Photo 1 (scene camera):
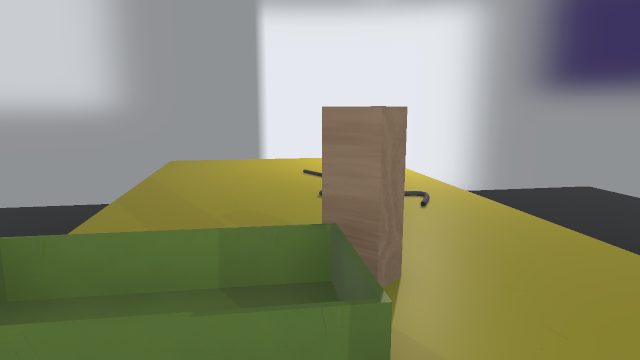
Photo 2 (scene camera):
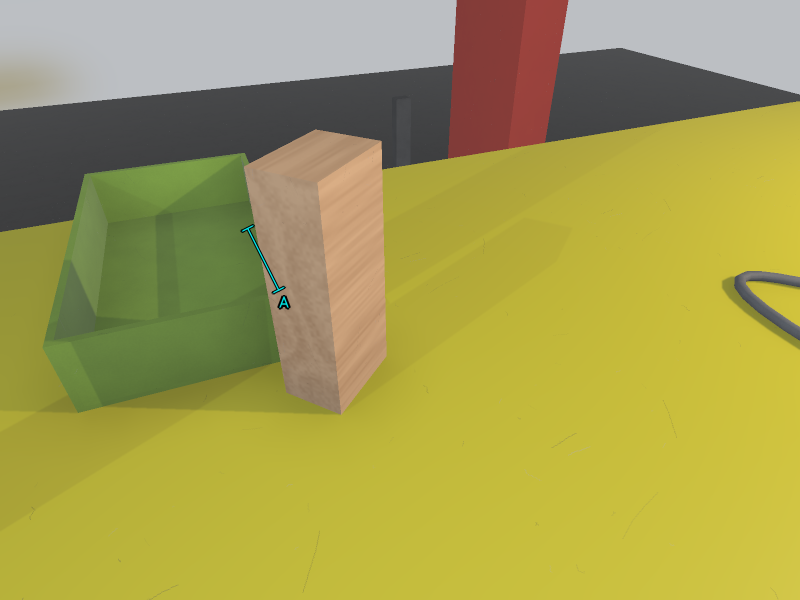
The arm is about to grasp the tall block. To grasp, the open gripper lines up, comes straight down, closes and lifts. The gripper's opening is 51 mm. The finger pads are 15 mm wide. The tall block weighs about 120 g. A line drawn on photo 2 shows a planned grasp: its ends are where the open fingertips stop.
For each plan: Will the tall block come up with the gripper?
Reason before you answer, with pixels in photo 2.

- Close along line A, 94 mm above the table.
Open fingertips: (247, 228) and (278, 290)
Way in: clear.
The fingers overlap it by 30 mm from their tips.
They only catch its edge, so the first finger pushes it aside.
Answer: No.
